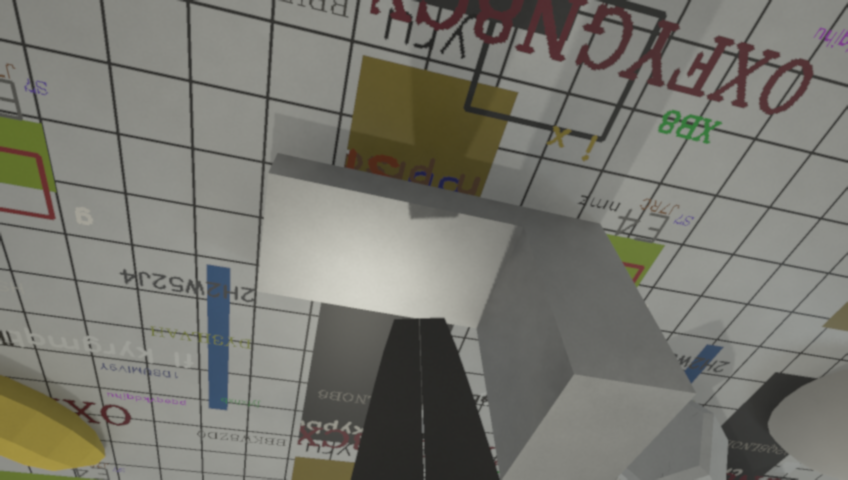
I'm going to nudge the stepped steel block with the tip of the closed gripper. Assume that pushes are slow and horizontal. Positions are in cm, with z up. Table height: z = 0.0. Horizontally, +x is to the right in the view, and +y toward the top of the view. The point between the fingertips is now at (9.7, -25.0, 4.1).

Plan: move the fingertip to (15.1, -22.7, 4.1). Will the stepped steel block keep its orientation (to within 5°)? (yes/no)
no
